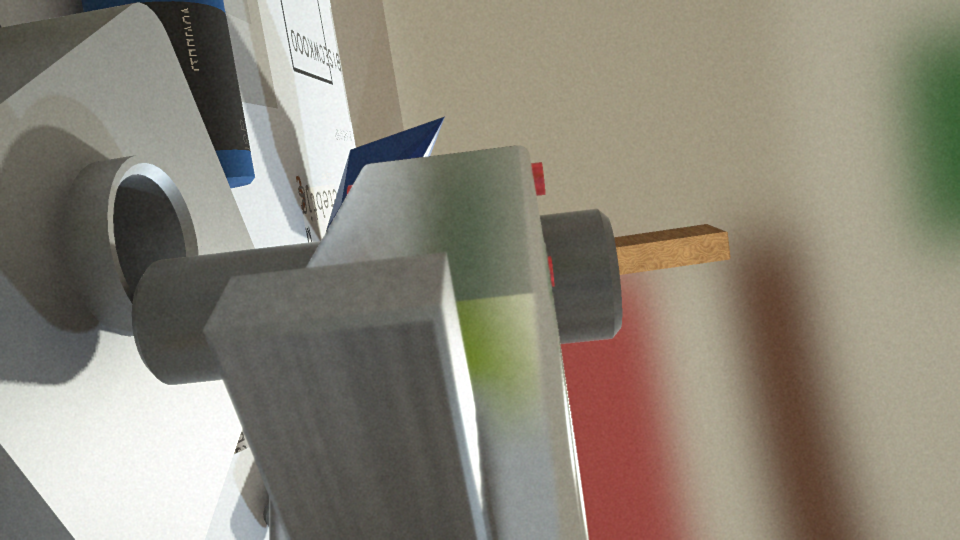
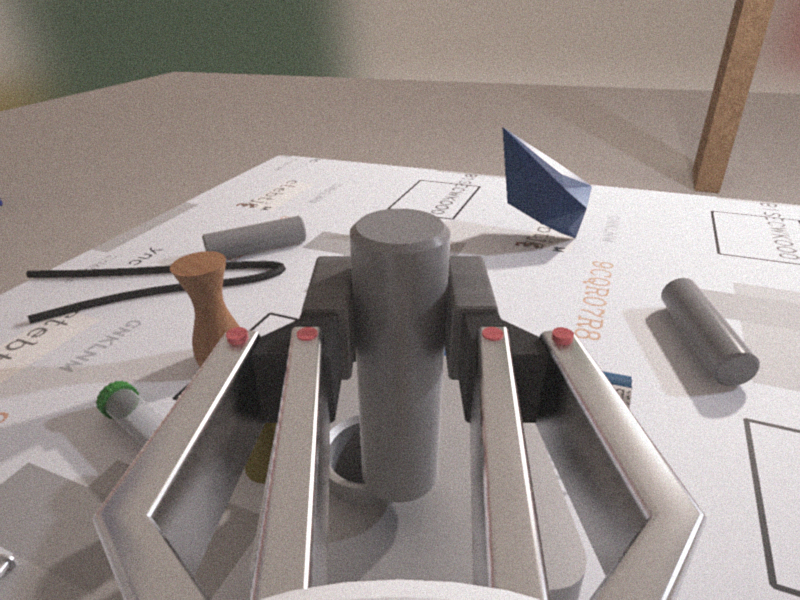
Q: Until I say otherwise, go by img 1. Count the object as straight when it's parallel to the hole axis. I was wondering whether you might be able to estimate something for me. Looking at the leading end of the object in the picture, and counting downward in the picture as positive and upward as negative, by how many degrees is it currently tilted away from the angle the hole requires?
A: -2°

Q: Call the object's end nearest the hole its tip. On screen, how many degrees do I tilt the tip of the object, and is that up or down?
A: 2°, down

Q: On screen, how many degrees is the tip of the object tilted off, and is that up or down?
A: 2°, up

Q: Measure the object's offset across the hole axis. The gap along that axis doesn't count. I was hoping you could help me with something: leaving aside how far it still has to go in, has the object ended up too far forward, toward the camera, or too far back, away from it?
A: forward

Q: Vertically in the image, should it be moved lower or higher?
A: Higher

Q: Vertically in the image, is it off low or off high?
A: Low

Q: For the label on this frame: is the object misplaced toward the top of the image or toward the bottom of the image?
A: Bottom
